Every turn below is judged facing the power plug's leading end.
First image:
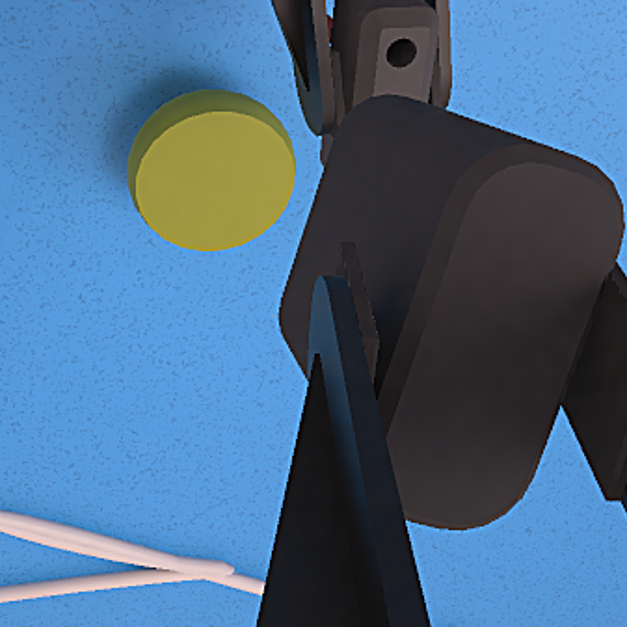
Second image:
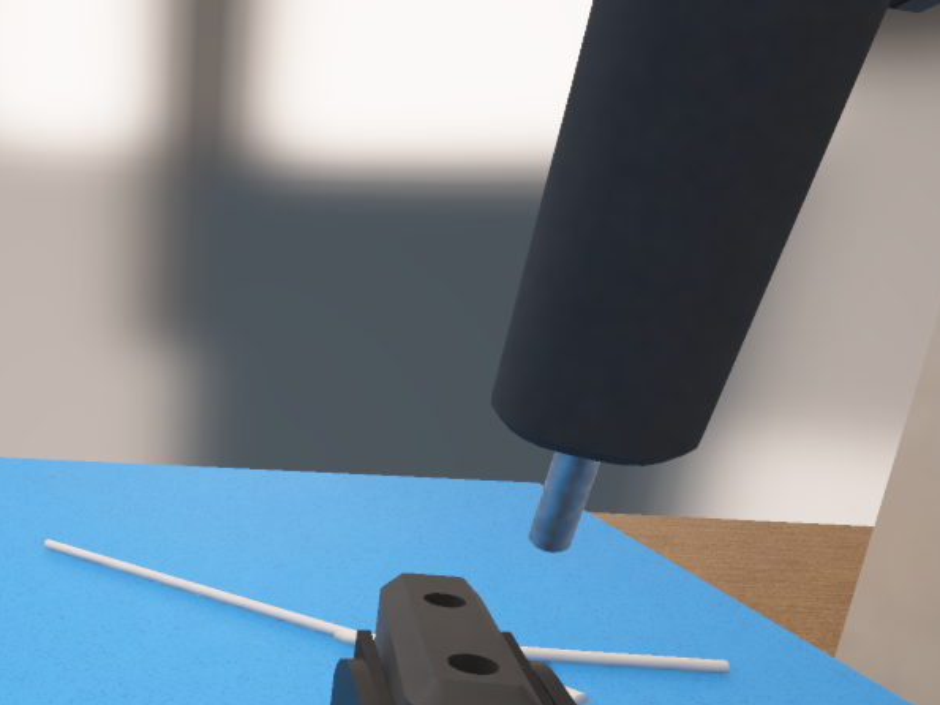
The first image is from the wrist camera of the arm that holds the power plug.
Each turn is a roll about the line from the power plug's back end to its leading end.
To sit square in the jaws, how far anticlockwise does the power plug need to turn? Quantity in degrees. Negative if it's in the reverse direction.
-16

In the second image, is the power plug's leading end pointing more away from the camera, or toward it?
away
